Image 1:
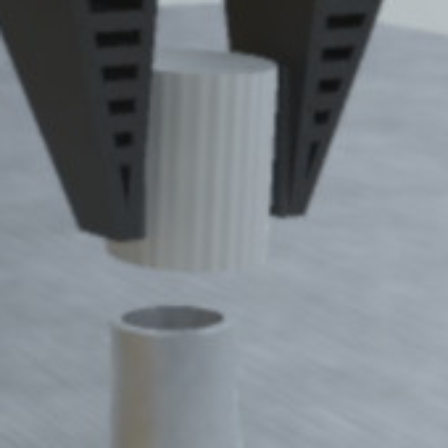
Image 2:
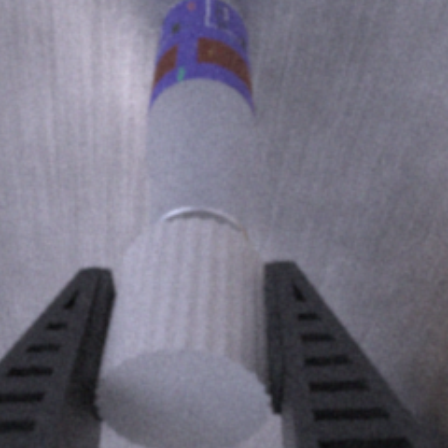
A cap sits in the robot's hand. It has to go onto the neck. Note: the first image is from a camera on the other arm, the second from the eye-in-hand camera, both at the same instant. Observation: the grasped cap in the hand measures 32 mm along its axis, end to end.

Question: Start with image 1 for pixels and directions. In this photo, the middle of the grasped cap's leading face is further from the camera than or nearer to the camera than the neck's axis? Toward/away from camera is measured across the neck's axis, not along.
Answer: Nearer
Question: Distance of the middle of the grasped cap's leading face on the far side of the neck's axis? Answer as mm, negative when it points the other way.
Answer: -3.3
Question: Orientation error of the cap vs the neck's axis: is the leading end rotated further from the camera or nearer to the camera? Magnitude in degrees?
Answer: Further, 1.5°
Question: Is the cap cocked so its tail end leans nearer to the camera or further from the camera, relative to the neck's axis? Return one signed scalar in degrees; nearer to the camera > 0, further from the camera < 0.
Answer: +1.5
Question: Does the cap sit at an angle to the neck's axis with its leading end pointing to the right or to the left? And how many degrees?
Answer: Left, 3.1°
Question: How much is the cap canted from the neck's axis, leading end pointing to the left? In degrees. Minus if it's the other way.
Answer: +3.1
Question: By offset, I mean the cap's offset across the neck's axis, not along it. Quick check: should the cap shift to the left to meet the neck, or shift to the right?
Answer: It should shift to the left.
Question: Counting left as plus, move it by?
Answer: 2.6 mm
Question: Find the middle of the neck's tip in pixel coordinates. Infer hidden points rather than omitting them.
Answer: (172, 317)
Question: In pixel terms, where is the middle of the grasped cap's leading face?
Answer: (186, 252)
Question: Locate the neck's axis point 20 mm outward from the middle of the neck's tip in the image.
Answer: (170, 203)
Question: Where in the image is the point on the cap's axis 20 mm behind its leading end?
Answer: (190, 134)
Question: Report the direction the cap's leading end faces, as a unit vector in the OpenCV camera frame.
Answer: [-0.06, 0.90, 0.42]
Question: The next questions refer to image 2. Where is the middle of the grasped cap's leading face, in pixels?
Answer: (194, 274)
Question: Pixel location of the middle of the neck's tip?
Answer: (197, 249)
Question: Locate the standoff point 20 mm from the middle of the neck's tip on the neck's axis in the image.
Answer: (196, 318)
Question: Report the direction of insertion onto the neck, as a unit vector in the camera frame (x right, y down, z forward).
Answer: [-0.02, -0.71, 0.71]
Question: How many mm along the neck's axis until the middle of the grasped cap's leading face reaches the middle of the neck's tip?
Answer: 12.2 mm
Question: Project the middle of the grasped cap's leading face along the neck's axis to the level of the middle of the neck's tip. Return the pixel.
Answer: (195, 234)
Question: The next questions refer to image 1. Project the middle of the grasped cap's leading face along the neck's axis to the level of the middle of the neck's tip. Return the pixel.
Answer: (187, 322)
